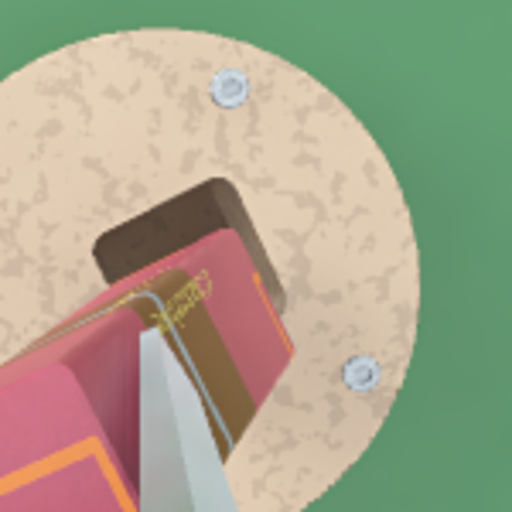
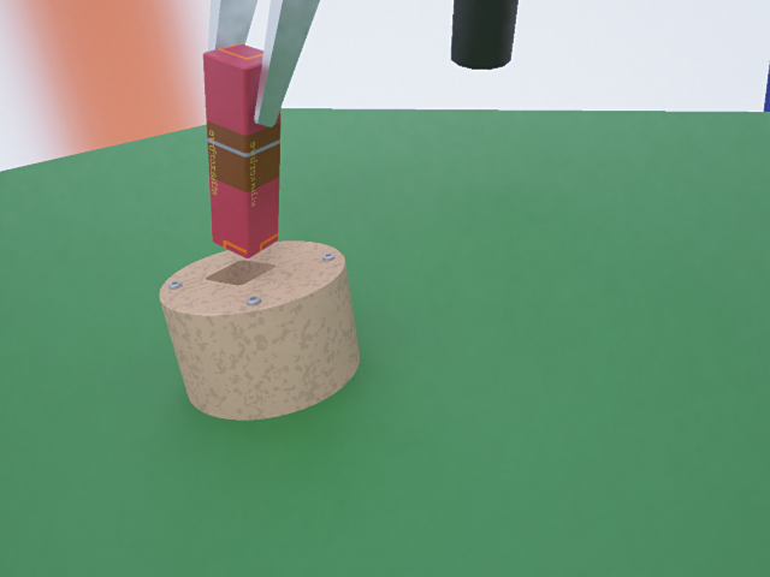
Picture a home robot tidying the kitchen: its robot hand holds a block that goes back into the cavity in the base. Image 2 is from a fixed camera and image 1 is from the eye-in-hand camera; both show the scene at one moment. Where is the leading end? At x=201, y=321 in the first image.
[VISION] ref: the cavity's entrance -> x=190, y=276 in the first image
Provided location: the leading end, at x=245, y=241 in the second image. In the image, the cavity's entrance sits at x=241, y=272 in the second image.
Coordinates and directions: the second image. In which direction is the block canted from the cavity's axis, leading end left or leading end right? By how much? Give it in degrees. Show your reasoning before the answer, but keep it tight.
Leading end at x=245, y=241
50 mm back along its center line: x=244, y=146
If it were straight, that would be at x=223, y=139
The difference has a component of 18.4 px right
At about 2.25 px/mm, that's 18.4 / 2.25 = 8.2 mm
Its tail end leans asin(8.2 / 50) = 9° that way, so its leading end points left
Final answer: 9° left
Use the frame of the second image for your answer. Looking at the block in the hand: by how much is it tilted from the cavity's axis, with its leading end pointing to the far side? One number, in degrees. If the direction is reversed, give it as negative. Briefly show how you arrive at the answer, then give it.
If it were straight, the block would be seen about 73° from end-on
It's seen about 57° from end-on
Its tail end leans 73 - 57 = 16° to the near side, so its leading end points to the far side
Final answer: +16
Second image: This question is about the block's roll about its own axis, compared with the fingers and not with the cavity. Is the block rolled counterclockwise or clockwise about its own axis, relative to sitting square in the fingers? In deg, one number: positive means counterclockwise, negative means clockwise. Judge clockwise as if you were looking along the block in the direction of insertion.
+1
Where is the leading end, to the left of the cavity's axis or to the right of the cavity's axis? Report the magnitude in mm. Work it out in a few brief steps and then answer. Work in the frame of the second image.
Leading end at x=245, y=241, cavity at x=241, y=272
Gap along the axis ≈ 14.6 mm
Pushed straight in, it lands at x=251, y=268
Its miss has a component of 11.2 px right
Scale that way ≈ 2.05 px/mm
Offset = 11.2 / 2.05 = 5.5 mm
Final answer: 5.5 mm right
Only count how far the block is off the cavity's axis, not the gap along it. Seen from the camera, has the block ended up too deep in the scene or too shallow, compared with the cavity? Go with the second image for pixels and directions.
Too deep
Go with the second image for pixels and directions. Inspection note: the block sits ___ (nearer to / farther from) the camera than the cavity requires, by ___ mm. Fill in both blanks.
Farther from, 2.0 mm
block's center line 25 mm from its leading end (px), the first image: x=165, y=357
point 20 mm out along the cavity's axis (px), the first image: x=202, y=288
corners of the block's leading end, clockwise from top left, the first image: x=111, y=289, x=231, y=228, x=295, y=353, x=173, y=409
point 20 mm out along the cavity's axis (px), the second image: x=232, y=234
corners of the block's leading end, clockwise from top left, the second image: x=212, y=241, x=243, y=224, x=278, y=240, x=247, y=259
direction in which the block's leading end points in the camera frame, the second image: [-0.12, 0.80, 0.59]
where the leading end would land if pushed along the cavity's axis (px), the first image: x=192, y=310
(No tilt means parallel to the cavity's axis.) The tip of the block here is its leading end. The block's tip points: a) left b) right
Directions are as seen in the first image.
b
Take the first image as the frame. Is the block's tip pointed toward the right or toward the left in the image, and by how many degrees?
Toward the right, 18°
